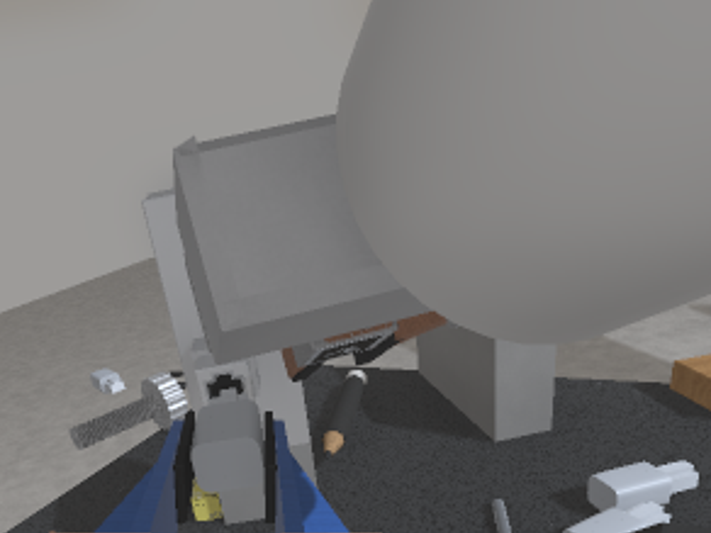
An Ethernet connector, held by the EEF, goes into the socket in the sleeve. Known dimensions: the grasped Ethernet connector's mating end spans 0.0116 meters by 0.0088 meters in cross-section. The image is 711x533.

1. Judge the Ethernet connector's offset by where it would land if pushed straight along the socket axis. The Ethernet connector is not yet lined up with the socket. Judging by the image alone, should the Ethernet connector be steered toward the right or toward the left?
Toward the left

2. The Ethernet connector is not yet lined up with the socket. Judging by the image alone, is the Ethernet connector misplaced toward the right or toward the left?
Toward the right

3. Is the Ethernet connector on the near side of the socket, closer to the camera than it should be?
Yes

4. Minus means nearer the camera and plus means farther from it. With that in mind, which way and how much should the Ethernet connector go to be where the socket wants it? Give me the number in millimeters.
+4.3 mm
